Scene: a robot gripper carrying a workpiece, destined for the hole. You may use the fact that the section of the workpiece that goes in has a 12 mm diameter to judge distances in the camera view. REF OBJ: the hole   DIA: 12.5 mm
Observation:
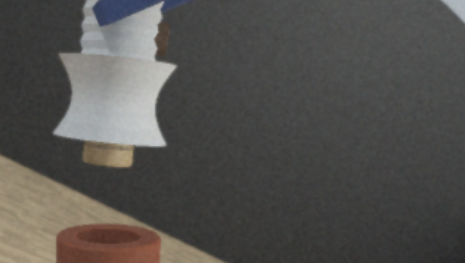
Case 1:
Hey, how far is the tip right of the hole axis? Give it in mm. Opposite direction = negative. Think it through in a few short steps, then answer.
Tip at (107, 163), hole at (108, 235)
Gap along the axis ≈ 9.8 mm
Pushed straight in, it lands at (106, 202)
Its miss has a component of 2.7 px left
Scale that way ≈ 4.46 px/mm
Offset = 2.7 / 4.46 = 0.6 mm
So: -0.6
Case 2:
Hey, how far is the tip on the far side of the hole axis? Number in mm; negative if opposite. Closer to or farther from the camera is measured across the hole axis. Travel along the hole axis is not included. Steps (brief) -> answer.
Tip at (107, 163), hole at (108, 235)
Gap along the axis ≈ 9.8 mm
Pushed straight in, it lands at (106, 202)
Its miss has a component of 32.1 px away from the camera
Scale that way ≈ 0.96 px/mm
Offset = 32.1 / 0.96 = 33.4 mm
So: 33.4
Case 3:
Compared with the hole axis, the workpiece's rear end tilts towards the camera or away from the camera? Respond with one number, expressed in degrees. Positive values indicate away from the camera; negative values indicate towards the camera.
1
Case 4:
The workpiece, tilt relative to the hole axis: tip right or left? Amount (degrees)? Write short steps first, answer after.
Tip at (107, 163)
30 mm back along its center line: (120, 31)
If it were straight, that would be at (109, 30)
The difference has a component of 10.8 px right
At about 4.35 px/mm, that's 10.8 / 4.35 = 2.5 mm
Its rear end leans asin(2.5 / 30) = 5° that way, so its tip points left
So: 5° left
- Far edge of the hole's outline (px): (108, 227)
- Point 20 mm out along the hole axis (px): (110, 129)
